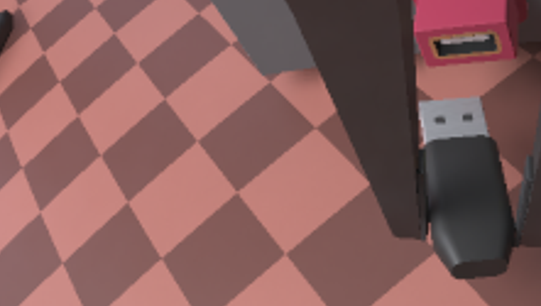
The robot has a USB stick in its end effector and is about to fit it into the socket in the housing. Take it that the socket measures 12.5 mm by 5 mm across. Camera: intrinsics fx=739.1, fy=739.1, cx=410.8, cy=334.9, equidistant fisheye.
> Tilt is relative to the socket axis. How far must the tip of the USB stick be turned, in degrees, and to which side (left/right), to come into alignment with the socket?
12 degrees, right

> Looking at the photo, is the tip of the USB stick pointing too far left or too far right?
It's pointing too far left.

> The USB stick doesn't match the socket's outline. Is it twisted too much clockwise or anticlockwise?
clockwise

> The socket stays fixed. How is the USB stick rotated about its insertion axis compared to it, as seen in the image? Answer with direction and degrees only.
clockwise 14 degrees

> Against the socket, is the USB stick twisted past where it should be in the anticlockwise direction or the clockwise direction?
clockwise

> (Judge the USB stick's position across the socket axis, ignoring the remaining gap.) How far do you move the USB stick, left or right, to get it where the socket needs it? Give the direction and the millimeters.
1.9 mm right

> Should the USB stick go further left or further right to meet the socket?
right

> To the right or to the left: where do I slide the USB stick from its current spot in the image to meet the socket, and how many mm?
To the right, 1.9 mm

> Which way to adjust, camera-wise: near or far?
Near.

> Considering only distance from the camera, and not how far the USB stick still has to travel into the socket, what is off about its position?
It is too far from the camera

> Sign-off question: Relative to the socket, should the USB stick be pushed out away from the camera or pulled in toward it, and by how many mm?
In toward the camera, 4.7 mm

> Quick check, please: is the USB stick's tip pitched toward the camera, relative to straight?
No

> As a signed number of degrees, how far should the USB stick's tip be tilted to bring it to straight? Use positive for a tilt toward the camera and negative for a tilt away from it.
+7°
